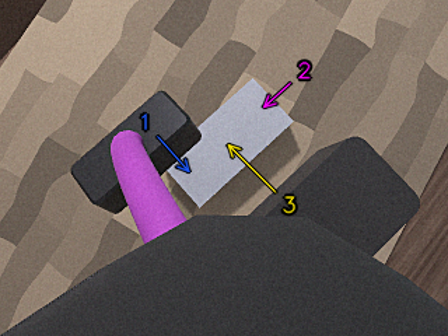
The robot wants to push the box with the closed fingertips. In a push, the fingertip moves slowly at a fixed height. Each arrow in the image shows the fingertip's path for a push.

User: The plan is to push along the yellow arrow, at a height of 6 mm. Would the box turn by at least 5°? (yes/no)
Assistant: no
